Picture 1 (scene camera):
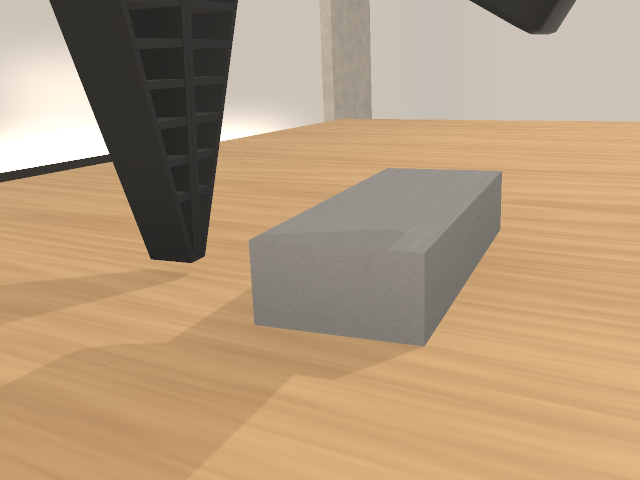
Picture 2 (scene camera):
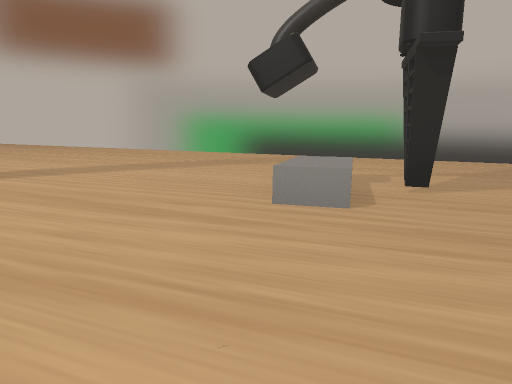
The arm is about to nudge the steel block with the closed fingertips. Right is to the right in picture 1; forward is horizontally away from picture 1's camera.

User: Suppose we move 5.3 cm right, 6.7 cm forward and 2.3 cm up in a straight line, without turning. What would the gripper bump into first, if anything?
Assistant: Nothing
